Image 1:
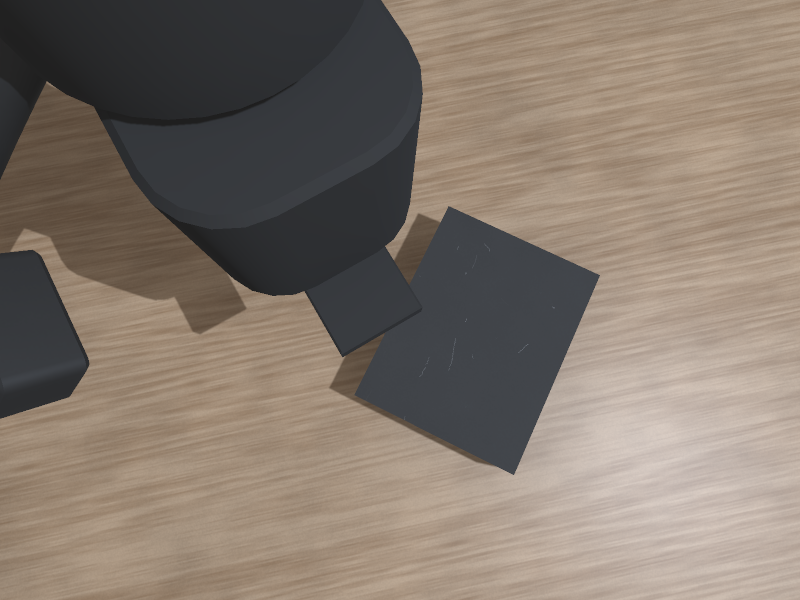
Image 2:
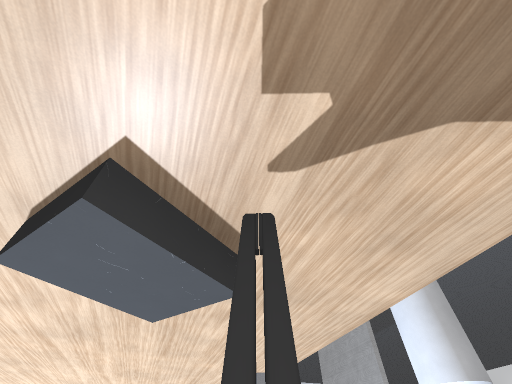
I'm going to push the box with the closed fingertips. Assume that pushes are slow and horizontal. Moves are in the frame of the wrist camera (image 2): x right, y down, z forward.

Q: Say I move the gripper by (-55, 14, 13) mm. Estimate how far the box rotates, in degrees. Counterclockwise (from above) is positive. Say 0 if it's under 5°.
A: 14

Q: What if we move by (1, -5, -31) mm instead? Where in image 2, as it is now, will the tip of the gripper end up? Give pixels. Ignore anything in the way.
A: (264, 206)

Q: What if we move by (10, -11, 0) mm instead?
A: (284, 188)

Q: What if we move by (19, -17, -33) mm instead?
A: (330, 164)
